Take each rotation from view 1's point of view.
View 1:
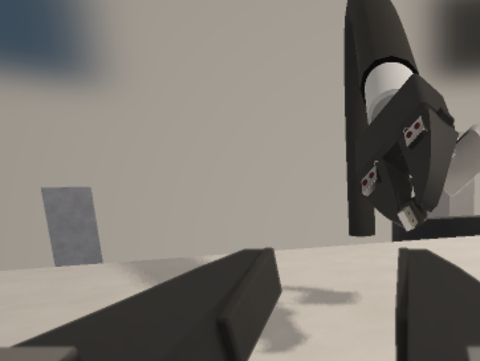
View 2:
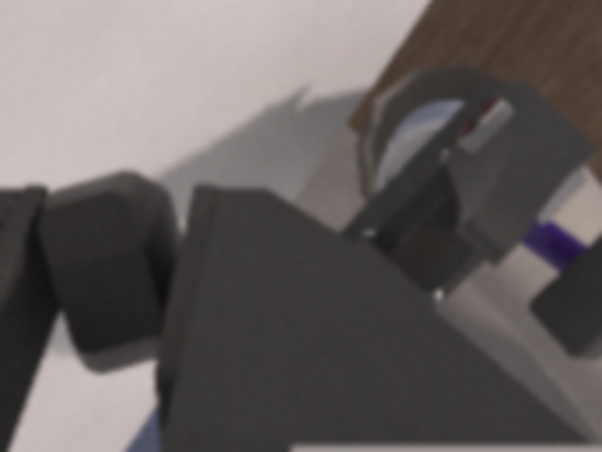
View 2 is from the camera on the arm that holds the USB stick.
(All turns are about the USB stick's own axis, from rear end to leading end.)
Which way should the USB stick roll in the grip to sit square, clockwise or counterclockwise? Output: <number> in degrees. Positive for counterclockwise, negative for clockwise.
16

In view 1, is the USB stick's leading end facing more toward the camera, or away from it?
toward

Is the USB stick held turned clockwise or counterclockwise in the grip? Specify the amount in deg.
clockwise, 16°
